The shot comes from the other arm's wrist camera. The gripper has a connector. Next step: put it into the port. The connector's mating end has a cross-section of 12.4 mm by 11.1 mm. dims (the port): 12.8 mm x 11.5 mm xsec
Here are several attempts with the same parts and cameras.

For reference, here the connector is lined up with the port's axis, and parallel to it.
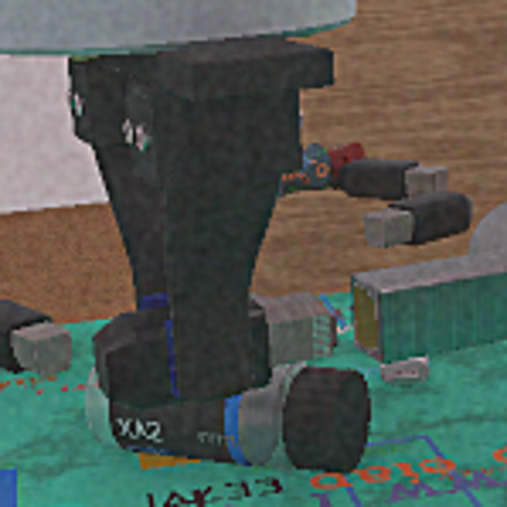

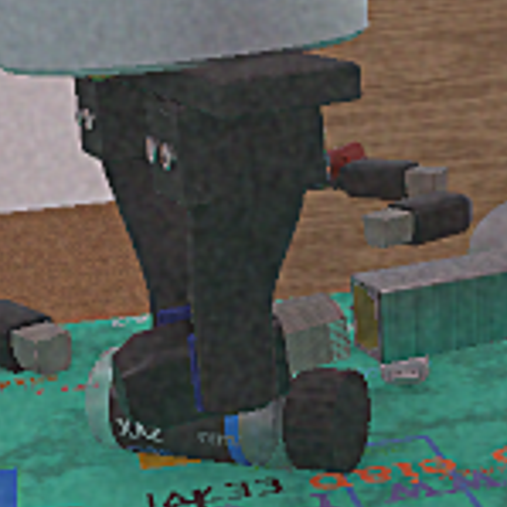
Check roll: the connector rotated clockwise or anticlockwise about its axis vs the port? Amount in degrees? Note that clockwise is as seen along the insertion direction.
Clockwise, 3.6 degrees
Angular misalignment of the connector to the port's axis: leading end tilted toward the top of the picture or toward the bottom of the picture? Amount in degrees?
Up, 5.1 degrees
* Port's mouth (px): (365,319)
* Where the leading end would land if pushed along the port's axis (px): (370,322)
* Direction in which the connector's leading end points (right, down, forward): [0.89, -0.25, 0.38]
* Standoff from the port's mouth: 7 mm

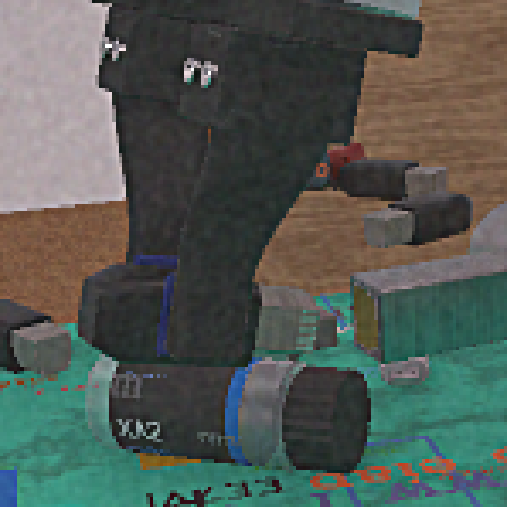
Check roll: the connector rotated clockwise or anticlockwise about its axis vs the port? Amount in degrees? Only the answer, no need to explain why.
0.0 degrees
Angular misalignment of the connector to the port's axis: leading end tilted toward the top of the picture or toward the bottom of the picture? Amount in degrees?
Down, 11.9 degrees
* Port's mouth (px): (365,319)
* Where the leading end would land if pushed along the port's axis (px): (366,312)
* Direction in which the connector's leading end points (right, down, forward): [0.84, 0.06, 0.54]
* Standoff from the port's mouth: 13 mm

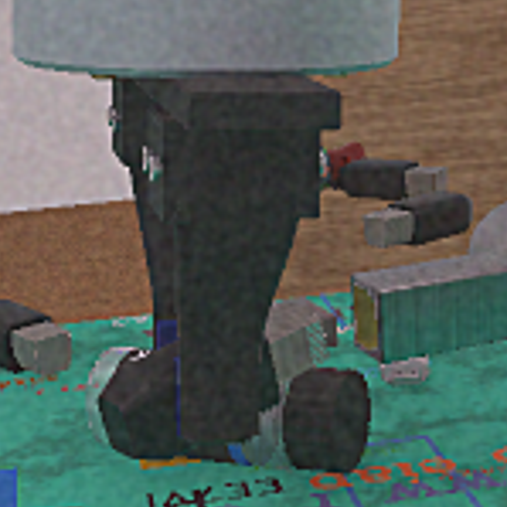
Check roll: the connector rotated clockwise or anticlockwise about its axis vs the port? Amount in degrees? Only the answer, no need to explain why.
0.0 degrees
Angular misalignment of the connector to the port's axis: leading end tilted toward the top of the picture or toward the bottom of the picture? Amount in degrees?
Up, 13.5 degrees
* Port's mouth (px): (365,319)
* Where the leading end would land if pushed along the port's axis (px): (369,322)
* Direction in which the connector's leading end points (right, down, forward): [0.73, -0.37, 0.58]
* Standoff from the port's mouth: 13 mm

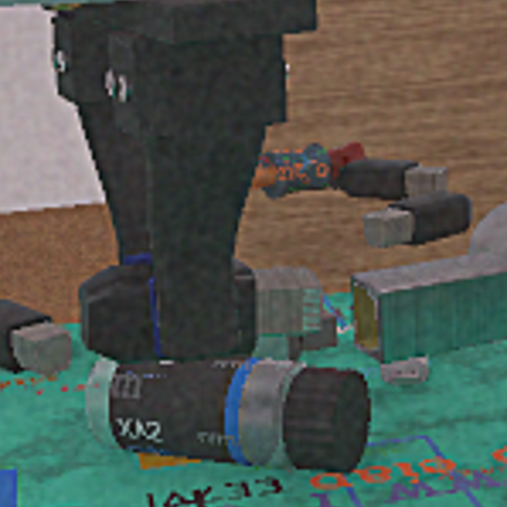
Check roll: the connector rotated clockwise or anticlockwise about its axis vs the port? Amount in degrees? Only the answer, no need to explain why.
Anticlockwise, 1.6 degrees
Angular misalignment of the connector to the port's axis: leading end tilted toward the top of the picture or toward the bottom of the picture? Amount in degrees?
Down, 6.0 degrees
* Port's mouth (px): (365,319)
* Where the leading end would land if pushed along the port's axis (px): (370,292)
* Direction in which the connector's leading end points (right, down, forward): [0.92, -0.06, 0.40]
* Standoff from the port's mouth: 12 mm

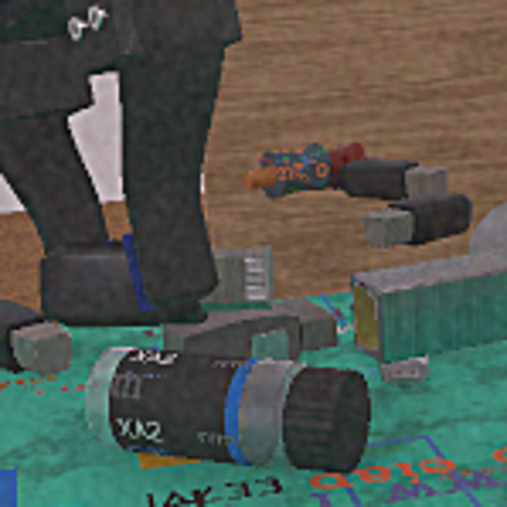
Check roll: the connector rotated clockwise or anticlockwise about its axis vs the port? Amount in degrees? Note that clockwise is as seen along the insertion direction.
Anticlockwise, 15.2 degrees
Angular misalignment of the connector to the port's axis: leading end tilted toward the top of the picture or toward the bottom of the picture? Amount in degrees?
Down, 7.8 degrees
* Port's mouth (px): (365,319)
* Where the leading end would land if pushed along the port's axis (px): (361,263)
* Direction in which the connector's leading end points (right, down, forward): [1.00, -0.03, -0.01]
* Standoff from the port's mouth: 20 mm

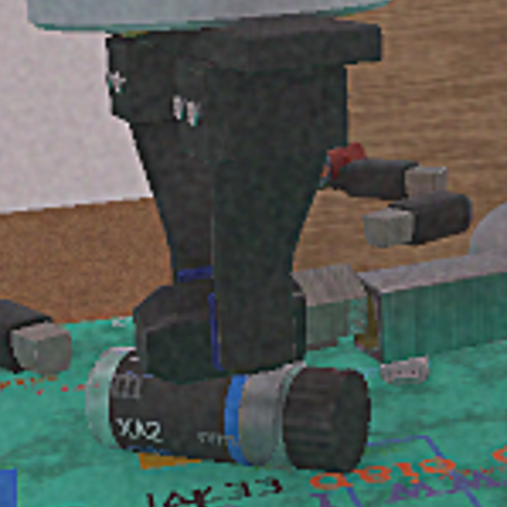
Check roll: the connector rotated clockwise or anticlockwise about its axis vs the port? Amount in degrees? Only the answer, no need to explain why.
Clockwise, 14.3 degrees
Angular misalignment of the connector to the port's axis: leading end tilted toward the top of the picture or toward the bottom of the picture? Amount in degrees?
Up, 0.4 degrees
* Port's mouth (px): (365,319)
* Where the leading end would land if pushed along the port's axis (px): (358,300)
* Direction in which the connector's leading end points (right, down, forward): [0.90, -0.17, 0.40]
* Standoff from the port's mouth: 0 mm

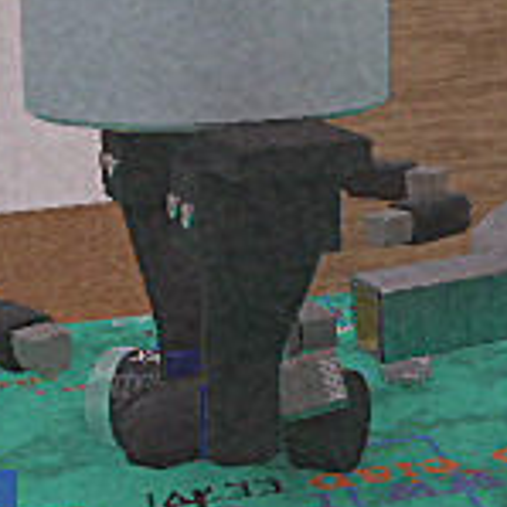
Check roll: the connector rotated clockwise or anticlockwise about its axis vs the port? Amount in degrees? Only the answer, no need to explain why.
Anticlockwise, 21.0 degrees
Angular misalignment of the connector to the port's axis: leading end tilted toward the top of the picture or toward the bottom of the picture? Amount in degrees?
Up, 4.7 degrees
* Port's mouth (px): (365,319)
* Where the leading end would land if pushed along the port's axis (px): (374,369)
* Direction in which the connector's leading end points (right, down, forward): [0.95, -0.26, 0.15]
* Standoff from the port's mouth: 7 mm
